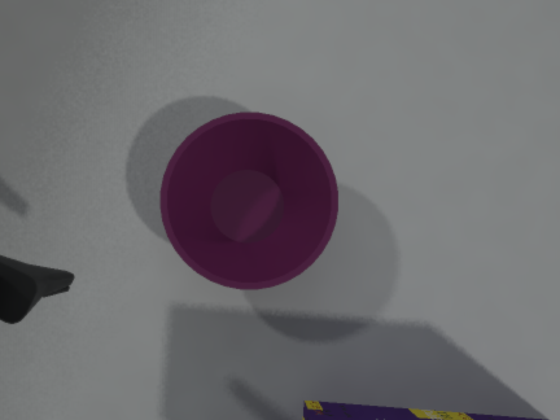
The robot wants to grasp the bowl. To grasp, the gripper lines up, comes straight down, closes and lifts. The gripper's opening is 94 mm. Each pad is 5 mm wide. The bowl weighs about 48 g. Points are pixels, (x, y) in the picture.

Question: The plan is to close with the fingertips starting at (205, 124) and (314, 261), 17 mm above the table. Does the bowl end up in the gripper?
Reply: Yes.
